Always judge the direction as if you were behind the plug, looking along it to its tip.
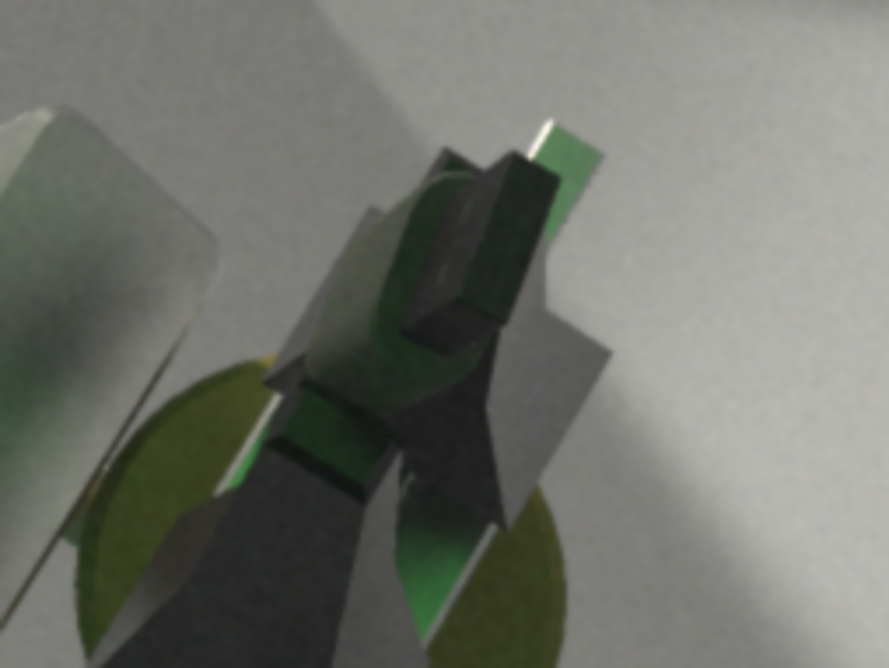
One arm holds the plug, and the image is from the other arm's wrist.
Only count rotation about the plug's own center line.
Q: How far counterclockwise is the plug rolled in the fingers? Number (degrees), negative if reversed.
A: -11

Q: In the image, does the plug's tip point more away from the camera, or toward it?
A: toward

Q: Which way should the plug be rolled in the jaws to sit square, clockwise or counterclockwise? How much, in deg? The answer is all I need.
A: counterclockwise, 11°
